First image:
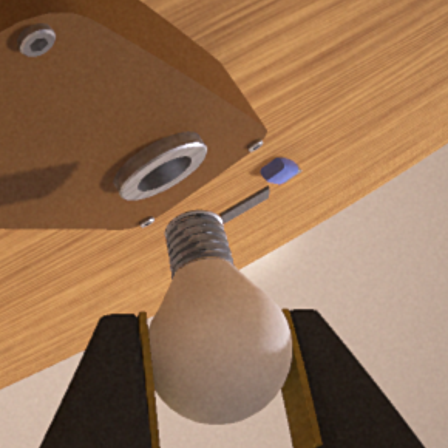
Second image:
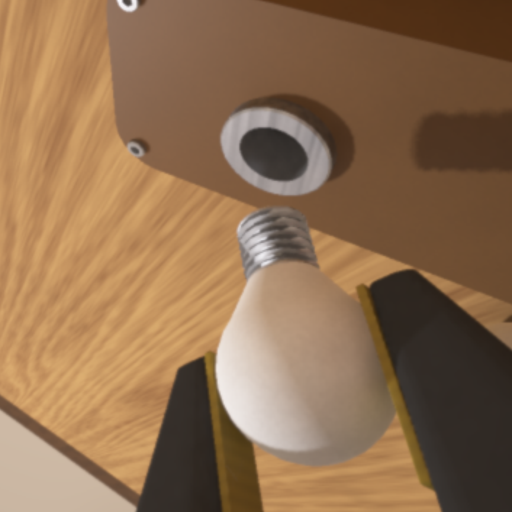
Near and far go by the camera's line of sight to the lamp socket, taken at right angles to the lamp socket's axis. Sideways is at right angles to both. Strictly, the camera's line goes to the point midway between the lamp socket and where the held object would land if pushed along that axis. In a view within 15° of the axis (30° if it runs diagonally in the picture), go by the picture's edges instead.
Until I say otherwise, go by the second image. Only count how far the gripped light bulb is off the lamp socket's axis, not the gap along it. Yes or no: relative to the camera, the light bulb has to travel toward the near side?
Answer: Yes
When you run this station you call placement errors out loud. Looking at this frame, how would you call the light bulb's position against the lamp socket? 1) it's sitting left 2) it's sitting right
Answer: 2
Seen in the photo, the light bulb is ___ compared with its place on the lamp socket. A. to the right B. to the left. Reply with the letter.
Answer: A
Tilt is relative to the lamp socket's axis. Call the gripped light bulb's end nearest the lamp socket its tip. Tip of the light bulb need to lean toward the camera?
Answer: Yes
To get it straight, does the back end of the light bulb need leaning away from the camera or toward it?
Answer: Away from the camera
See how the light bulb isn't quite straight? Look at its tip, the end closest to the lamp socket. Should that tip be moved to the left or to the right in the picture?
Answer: Right
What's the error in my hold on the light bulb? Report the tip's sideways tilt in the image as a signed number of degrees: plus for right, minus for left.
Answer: -30°
